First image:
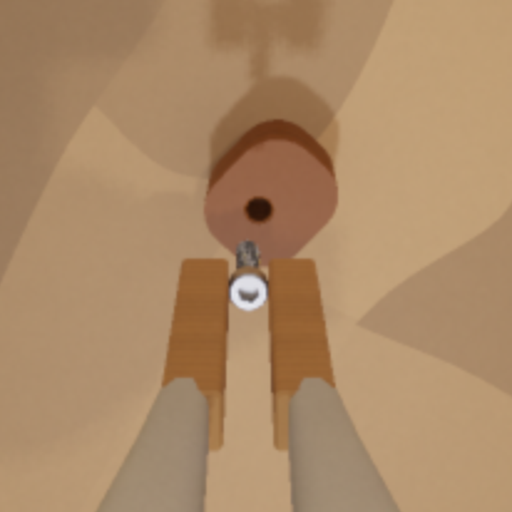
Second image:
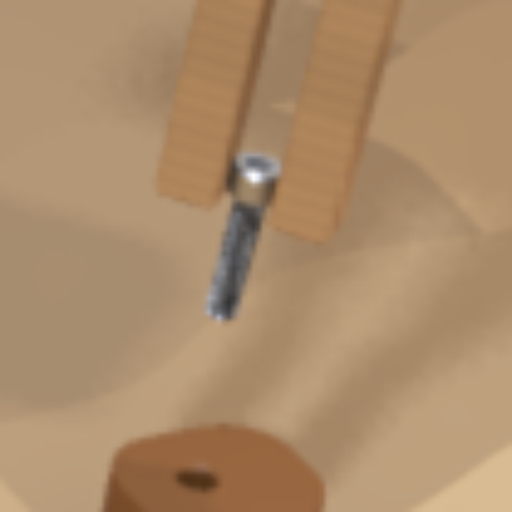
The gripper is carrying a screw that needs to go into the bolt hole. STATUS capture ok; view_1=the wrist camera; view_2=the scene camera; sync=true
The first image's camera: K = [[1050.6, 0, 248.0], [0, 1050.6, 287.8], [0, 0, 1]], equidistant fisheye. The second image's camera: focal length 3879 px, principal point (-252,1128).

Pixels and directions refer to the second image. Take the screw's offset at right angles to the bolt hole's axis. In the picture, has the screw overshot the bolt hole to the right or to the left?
It has overshot to the left.
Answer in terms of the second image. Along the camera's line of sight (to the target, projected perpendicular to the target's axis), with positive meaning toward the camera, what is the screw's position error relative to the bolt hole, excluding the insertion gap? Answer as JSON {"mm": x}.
{"mm": -0.8}
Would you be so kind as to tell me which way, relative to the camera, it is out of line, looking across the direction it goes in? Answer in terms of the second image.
Away from the camera
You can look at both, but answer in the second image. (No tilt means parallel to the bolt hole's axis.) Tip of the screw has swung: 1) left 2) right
1
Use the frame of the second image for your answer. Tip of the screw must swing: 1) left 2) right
2
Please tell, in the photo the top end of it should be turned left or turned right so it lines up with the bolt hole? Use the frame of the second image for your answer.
left
